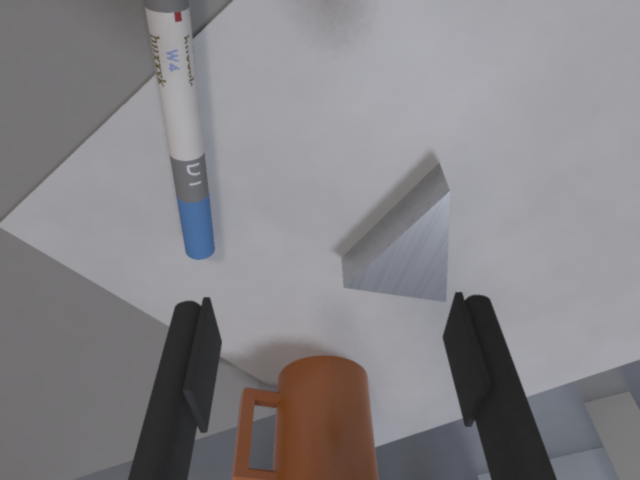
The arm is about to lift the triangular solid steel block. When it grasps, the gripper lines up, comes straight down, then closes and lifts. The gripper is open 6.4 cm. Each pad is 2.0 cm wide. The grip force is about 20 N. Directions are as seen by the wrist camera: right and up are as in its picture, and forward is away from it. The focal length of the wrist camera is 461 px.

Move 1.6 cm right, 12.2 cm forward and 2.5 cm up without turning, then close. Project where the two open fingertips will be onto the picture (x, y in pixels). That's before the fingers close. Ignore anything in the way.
[296, 234] and [415, 231]

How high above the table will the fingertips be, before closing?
1.1 cm

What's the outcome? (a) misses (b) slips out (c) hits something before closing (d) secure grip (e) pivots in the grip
c

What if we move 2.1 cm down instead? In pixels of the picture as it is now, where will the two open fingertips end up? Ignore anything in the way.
[216, 394] and [447, 389]

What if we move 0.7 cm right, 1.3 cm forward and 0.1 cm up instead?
[250, 309] and [459, 305]

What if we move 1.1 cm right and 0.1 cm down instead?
[255, 322] and [486, 317]

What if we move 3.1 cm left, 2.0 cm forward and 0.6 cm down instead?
[133, 328] and [333, 323]
